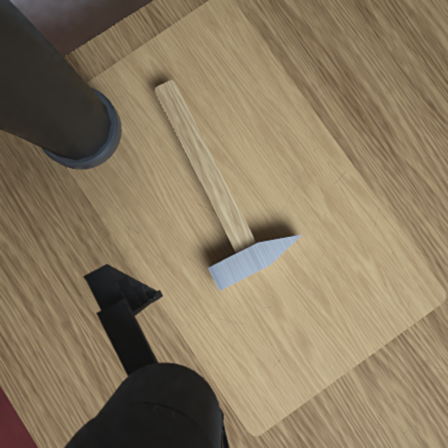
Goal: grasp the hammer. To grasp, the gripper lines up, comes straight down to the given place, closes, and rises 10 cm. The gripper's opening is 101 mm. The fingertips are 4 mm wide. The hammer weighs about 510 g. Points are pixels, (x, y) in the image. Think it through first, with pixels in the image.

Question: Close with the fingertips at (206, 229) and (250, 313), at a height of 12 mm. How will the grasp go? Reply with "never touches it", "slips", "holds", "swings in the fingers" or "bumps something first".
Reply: Way in: clear.
The fingers overlap it by 15 mm from their tips.
Width at the pads: 26 mm
Once gripped, the pads press on it head-on.
Weight: about 510 g
Center of mass: (243, 250), 28 mm horizontally from the middle of where it's gripped
The pads can hold that.
Answer: holds
